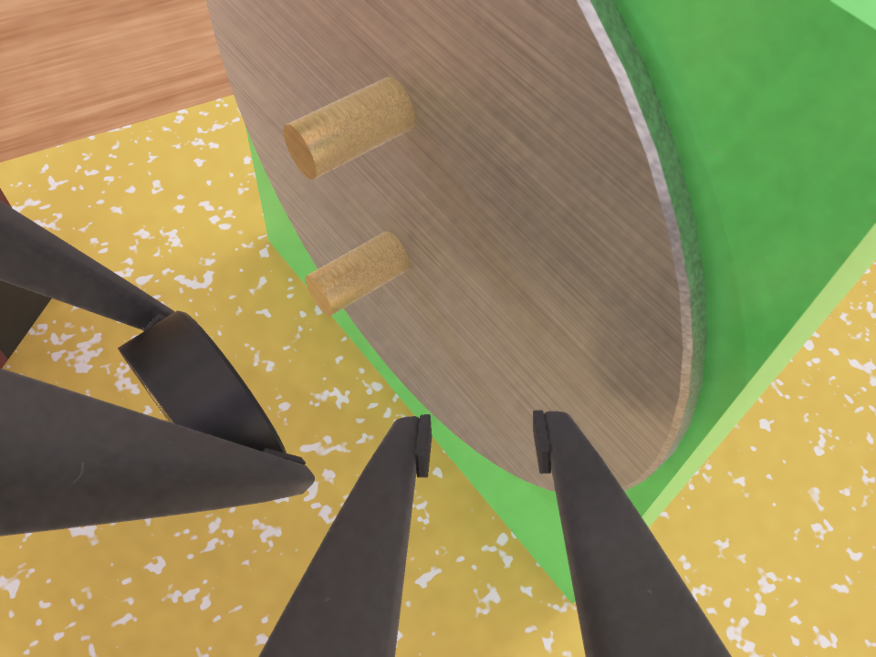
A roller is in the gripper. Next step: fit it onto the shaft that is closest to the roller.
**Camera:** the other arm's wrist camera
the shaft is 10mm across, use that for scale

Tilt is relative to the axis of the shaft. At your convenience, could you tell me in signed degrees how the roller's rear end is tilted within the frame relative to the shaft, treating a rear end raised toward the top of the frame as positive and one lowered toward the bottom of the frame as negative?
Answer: -4°

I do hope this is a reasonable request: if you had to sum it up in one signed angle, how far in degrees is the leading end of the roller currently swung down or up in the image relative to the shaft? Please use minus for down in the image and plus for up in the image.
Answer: +4°

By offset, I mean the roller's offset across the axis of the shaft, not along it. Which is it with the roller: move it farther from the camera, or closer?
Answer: Move it farther from the camera, 4.9 mm.

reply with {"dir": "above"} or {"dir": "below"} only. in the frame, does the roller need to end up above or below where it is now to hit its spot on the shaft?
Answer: {"dir": "above"}

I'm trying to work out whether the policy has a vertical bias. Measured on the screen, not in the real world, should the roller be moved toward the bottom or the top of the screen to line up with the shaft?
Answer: Top

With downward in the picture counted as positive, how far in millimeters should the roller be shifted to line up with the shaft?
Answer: -7.1 mm
